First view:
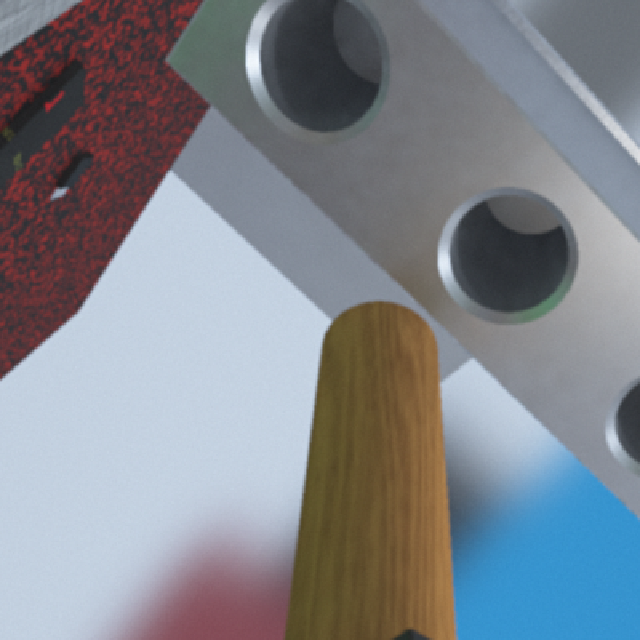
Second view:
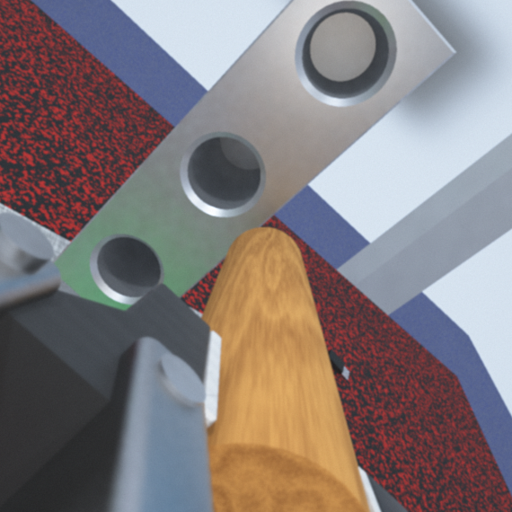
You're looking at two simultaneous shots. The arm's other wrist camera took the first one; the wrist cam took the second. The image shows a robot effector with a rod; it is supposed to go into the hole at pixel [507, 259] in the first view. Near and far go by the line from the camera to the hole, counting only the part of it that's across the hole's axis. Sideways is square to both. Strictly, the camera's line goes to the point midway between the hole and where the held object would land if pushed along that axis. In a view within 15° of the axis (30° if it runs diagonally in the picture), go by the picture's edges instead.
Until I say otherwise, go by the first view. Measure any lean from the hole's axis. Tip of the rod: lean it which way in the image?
Right
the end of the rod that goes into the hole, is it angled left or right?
left
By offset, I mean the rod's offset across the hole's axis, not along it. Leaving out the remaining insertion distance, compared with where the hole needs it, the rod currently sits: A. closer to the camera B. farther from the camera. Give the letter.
B
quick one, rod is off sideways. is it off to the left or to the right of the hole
to the left
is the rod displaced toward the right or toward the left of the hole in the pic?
toward the left
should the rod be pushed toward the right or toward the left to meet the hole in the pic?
toward the right
